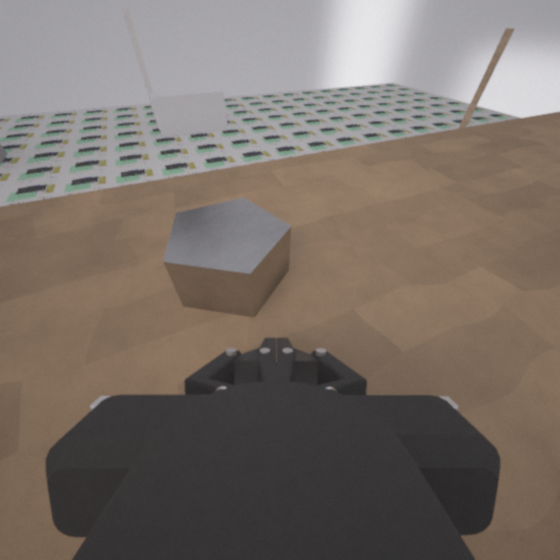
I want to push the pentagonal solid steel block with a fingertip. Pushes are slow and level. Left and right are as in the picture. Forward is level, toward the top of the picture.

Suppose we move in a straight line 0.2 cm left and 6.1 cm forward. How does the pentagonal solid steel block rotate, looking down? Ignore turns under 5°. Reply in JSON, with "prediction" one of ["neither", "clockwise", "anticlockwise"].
{"prediction": "anticlockwise"}

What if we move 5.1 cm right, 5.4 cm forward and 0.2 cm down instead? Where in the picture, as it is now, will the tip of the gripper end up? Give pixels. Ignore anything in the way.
(349, 279)

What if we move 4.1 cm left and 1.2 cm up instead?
(196, 337)

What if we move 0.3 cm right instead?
(282, 348)

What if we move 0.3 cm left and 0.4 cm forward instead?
(270, 342)
